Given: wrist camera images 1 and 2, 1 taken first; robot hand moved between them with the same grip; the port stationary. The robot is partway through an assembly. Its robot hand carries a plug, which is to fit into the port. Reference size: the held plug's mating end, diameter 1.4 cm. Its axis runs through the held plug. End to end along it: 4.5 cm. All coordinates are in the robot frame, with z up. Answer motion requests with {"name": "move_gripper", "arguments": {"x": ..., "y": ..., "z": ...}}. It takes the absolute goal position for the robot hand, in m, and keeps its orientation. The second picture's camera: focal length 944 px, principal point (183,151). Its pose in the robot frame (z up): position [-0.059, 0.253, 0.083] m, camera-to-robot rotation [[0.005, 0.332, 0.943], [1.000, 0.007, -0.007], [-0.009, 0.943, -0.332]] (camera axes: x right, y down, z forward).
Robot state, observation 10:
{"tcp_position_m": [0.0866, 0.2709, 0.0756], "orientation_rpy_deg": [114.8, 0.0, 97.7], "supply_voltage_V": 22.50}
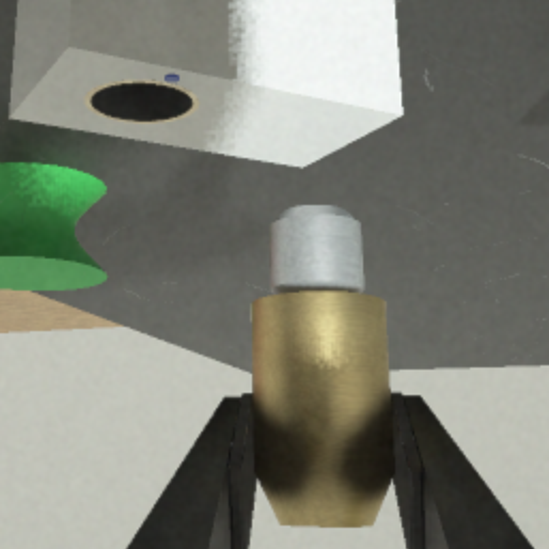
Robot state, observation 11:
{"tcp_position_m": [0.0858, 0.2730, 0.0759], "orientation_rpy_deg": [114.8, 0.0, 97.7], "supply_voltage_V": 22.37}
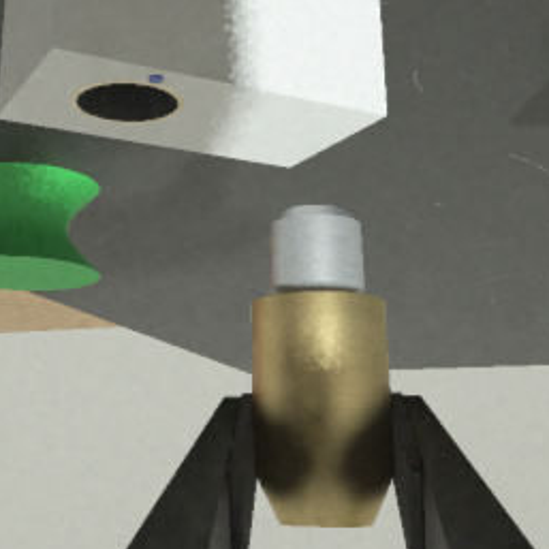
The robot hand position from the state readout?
[0.0858, 0.2730, 0.0759]
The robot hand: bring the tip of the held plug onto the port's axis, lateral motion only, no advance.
{"name": "move_gripper", "arguments": {"x": 0.0682, "y": 0.2449, "z": 0.0759}}
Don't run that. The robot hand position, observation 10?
[0.0866, 0.2709, 0.0756]
